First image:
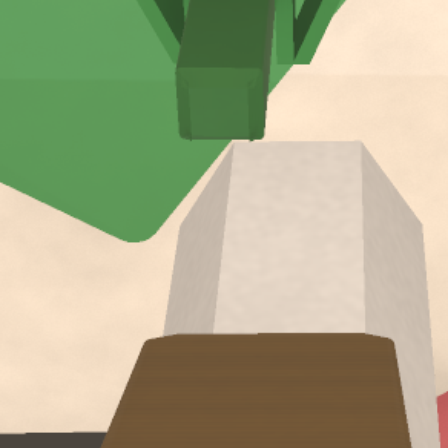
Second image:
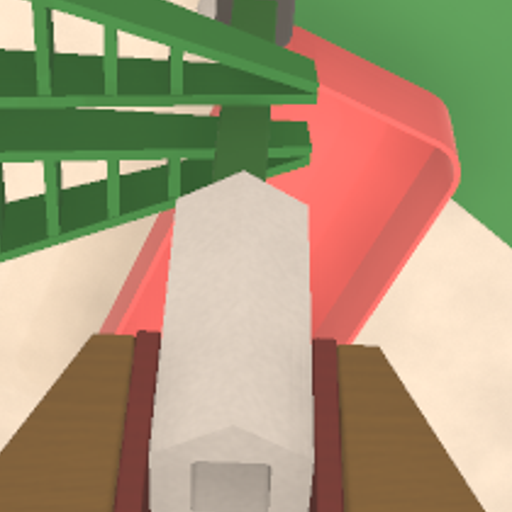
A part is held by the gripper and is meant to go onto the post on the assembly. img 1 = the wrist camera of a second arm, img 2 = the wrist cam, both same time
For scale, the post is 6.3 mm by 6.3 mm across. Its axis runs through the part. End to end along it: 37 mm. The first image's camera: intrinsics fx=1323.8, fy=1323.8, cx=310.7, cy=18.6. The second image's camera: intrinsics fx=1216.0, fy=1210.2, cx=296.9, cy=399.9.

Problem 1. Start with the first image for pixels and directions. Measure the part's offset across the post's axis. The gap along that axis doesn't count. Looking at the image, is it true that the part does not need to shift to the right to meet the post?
Yes

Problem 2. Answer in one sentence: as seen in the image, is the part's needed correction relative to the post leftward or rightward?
Its needed correction is leftward.
